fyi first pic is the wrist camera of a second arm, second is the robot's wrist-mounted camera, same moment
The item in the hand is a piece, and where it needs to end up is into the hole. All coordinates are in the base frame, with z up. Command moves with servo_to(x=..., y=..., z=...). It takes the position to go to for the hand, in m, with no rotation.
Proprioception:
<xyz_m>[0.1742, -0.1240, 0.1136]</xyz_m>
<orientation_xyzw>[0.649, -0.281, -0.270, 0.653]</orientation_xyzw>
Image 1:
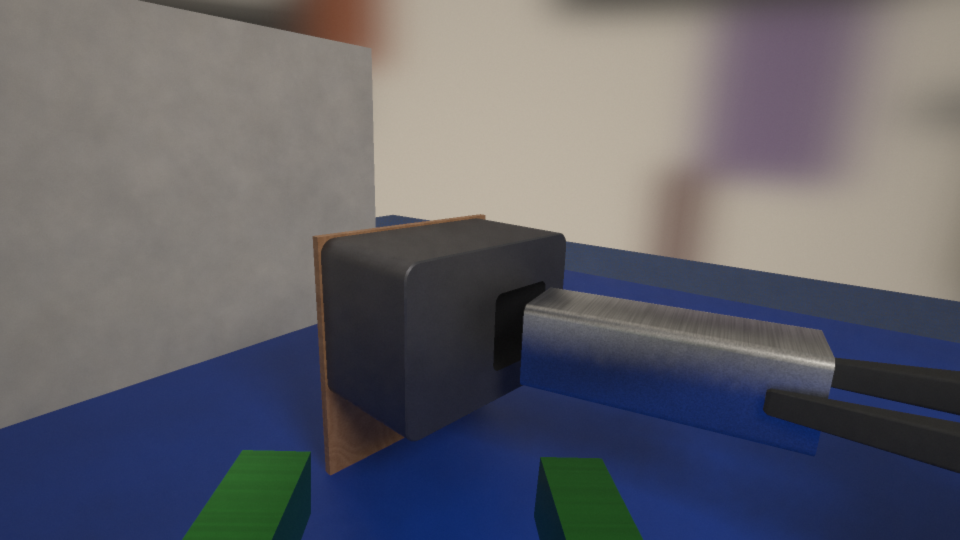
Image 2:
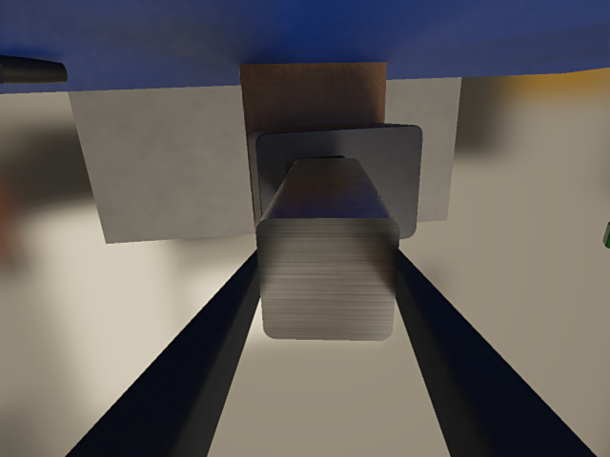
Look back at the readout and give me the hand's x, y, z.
[0.1742, -0.1240, 0.1136]

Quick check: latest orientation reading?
[0.649, -0.281, -0.270, 0.653]

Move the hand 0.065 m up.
servo_to(x=0.1742, y=-0.1240, z=0.1786)
